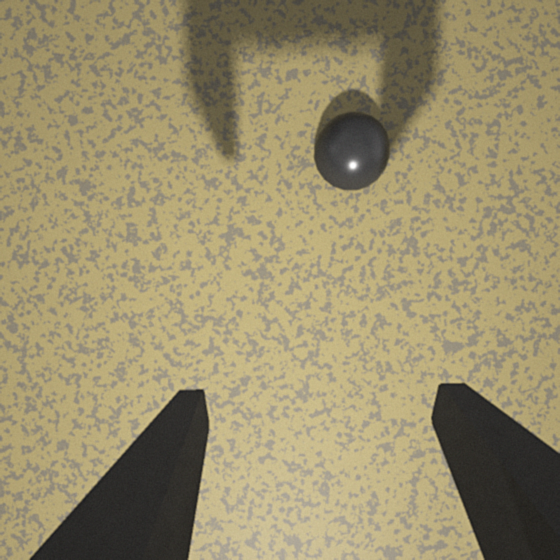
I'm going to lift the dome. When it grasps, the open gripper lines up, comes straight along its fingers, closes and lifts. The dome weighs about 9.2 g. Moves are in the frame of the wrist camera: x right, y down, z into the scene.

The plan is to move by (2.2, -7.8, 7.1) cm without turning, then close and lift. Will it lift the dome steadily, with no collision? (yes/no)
no

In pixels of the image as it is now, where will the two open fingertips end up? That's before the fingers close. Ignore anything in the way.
(280, 195) and (415, 192)

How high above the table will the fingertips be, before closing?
1.0 cm
